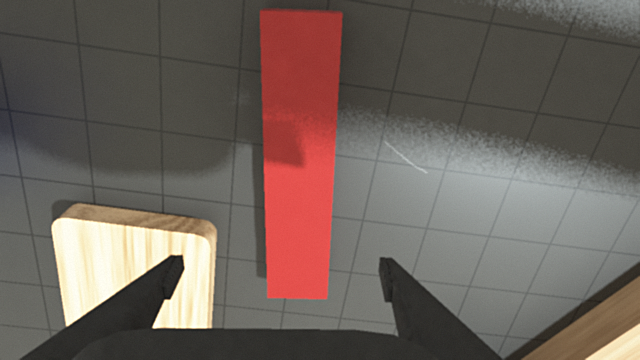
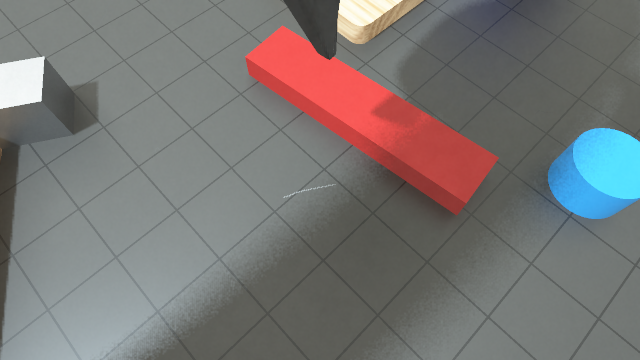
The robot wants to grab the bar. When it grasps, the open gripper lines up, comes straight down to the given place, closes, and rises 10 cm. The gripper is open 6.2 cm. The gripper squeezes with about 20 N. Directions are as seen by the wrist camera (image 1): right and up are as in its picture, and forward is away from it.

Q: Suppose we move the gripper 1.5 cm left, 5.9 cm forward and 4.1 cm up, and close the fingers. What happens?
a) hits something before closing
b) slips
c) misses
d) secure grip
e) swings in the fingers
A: a

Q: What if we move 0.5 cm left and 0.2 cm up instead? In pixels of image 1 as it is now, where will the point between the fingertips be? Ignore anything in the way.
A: (265, 254)

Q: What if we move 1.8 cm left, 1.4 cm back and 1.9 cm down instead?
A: (215, 337)

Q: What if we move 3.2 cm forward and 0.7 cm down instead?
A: (289, 264)

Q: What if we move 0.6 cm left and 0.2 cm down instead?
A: (262, 269)

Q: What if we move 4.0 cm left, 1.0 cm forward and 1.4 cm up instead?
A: (168, 214)

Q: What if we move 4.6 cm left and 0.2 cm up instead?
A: (137, 256)

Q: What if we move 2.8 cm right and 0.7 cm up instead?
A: (370, 241)

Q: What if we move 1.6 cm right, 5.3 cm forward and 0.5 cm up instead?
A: (328, 226)
